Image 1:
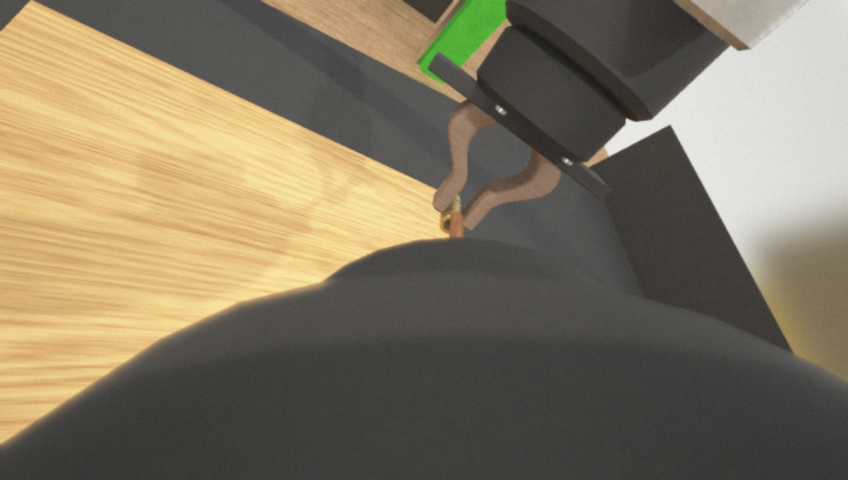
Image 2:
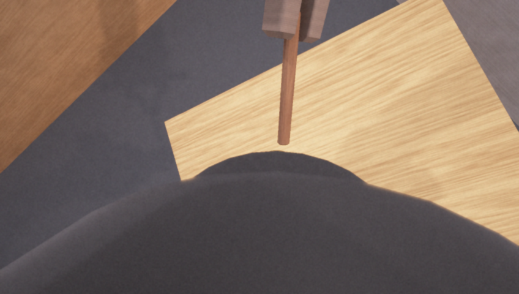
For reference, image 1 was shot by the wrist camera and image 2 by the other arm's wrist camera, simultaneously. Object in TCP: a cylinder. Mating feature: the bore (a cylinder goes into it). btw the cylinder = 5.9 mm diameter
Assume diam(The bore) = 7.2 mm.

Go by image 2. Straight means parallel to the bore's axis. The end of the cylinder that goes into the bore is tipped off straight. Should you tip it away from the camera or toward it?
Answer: toward
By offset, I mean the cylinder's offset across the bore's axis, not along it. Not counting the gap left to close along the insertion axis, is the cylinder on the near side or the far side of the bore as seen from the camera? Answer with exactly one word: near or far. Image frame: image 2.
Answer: near
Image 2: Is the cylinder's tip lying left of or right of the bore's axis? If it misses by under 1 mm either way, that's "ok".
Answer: Right
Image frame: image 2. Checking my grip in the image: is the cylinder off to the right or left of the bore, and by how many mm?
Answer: Right, 3.1 mm
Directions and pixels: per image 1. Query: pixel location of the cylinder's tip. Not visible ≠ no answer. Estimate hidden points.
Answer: (456, 216)
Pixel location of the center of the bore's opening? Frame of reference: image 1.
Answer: (450, 225)
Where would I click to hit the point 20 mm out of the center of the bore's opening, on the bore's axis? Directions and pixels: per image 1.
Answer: (449, 248)
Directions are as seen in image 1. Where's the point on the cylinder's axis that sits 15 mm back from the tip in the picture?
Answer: (456, 231)
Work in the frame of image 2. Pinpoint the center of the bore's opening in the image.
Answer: (276, 152)
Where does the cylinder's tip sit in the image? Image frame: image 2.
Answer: (283, 143)
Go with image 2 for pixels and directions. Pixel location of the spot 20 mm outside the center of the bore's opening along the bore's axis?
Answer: (277, 115)
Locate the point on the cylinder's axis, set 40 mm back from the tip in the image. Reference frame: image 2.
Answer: (290, 51)
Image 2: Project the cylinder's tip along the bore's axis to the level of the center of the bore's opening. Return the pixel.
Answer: (282, 158)
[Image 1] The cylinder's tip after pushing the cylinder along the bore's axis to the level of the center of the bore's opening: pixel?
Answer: (456, 209)
